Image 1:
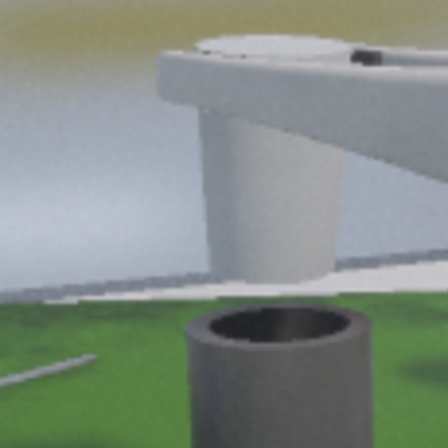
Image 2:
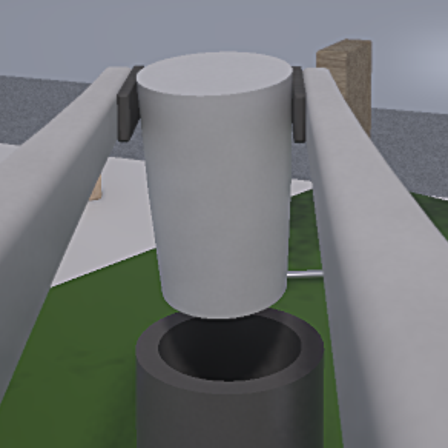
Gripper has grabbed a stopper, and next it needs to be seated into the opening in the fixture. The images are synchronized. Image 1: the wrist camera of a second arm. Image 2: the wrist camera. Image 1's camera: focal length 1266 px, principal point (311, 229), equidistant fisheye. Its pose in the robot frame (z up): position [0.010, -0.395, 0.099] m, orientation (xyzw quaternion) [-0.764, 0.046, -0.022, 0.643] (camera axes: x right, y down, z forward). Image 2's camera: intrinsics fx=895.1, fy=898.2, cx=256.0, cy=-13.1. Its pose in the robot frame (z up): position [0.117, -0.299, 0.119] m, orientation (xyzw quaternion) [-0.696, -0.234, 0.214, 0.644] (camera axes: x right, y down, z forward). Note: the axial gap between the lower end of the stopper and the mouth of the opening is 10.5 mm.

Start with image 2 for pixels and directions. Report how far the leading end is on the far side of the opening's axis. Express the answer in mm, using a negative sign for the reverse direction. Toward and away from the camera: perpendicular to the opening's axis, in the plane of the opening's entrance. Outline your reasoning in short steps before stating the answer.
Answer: Image 2: leading end at (224, 284), opening at (230, 344)
Image 1: leading end at (271, 265), opening at (278, 324)
Let g be the gap along the axis, d the offset away from image 2's camera, and s the offset to the right in image 2
s ≈ -1.0 mm
In image 2 it looks 9.6 mm out along the axis: 0.9 g + 0.44 d = 9.6
In image 1 it looks -0.9 mm across the axis (right is positive): -0.68 d + 0.74 s = -0.9
Solving: g = 10.6 mm, d = 0.2 mm
So: 0.2
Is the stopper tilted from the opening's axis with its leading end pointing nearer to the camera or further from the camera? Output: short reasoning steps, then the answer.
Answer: Leading end at (224, 284)
30 mm back along its center line: (216, 117)
If it were straight, that would be at (224, 112)
The difference has a component of 4.2 px nearer to the camera
At about 1.32 px/mm, that's 4.2 / 1.32 = 3.2 mm
Its upper end leans asin(3.2 / 30) = 6° that way, so its leading end points further from the camera
So: further
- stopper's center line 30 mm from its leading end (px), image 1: (273, 92)
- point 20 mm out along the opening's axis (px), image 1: (275, 210)
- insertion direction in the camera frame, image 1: [0.03, 0.98, 0.17]
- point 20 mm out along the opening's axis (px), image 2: (230, 231)
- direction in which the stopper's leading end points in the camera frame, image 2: [0.04, 0.98, 0.19]
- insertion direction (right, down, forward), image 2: [0.00, 1.00, 0.08]
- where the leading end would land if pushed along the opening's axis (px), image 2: (224, 343)
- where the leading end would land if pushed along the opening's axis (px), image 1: (273, 324)
